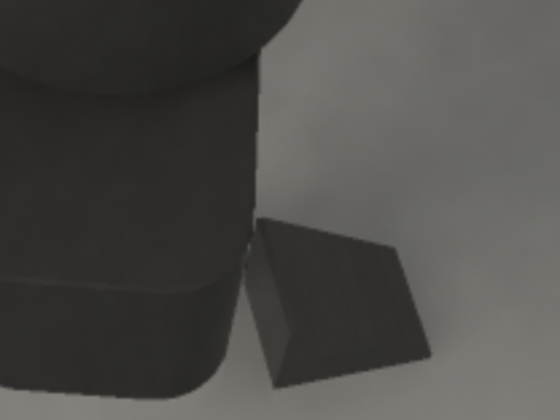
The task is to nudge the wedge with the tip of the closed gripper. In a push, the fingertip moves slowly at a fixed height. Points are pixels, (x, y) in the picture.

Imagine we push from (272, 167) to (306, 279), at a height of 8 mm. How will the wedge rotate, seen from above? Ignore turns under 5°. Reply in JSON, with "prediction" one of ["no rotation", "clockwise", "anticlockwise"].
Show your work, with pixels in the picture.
In the picture, it goes mostly down.
The center of mass is at (320, 303). Projected to the push's height, it's at (317, 311).
The push's line passes through the center of mass.
Pushing down, through the center of mass, slides it with almost no turn.
Answer: {"prediction": "no rotation"}
